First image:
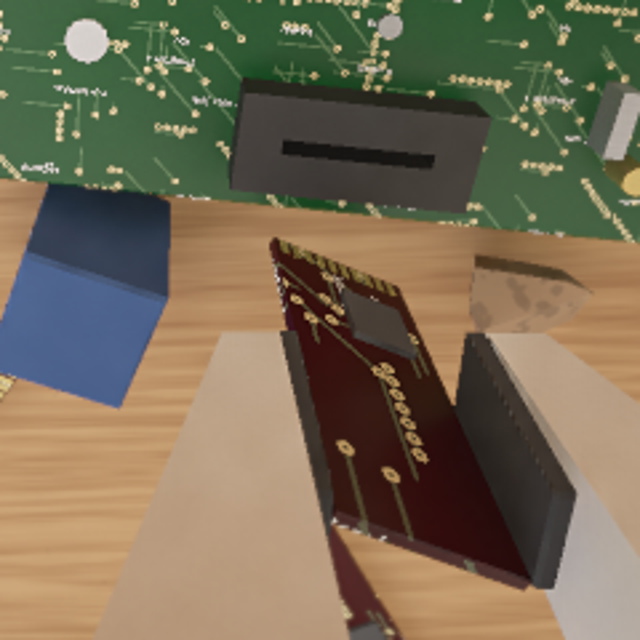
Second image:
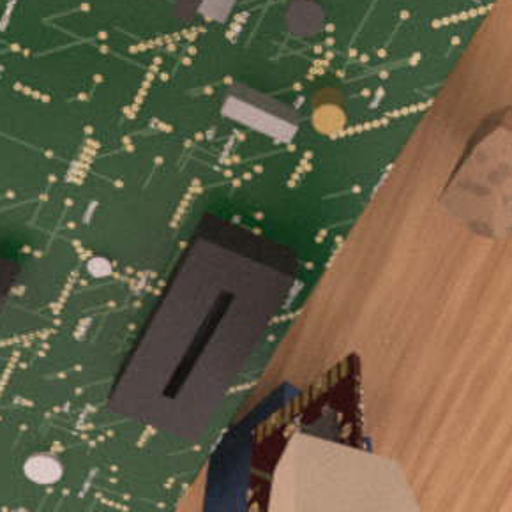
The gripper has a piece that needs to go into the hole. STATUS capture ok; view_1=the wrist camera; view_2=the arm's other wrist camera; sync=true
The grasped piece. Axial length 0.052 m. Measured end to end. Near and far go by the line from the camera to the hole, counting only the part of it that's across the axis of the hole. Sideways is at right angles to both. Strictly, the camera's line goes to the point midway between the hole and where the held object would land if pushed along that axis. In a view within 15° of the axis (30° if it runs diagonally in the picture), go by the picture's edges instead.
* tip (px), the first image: (334, 265)
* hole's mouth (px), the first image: (358, 155)
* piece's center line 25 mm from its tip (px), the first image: (369, 369)
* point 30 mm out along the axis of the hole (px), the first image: (412, 262)
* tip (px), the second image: (306, 392)
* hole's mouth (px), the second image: (197, 346)
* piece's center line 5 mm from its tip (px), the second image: (305, 416)
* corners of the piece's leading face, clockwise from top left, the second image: (253, 427), (352, 350), (360, 356), (261, 433)
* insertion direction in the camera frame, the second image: [-0.01, -0.41, 0.91]
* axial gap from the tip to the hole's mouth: 0.5 mm
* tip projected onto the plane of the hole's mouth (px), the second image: (306, 390)
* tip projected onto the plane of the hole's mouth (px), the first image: (333, 263)
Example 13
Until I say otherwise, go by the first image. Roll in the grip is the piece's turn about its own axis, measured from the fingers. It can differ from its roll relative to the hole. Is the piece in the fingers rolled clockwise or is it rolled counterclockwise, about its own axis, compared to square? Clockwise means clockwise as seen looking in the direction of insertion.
clockwise
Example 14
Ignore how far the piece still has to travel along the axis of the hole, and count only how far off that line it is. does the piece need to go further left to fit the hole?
no
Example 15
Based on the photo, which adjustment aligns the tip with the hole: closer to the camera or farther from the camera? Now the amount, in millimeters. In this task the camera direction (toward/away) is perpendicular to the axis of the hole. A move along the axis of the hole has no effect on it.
15.9 mm closer
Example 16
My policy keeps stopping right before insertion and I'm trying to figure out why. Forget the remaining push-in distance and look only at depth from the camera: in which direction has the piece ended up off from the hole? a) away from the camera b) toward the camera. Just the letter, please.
a
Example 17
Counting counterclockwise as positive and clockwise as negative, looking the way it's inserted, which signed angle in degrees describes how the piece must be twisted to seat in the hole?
18°
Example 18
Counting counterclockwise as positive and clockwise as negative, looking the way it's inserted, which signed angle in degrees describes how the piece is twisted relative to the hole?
-18°
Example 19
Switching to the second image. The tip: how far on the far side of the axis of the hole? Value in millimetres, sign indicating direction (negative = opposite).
6.9
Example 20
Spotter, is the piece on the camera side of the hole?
No
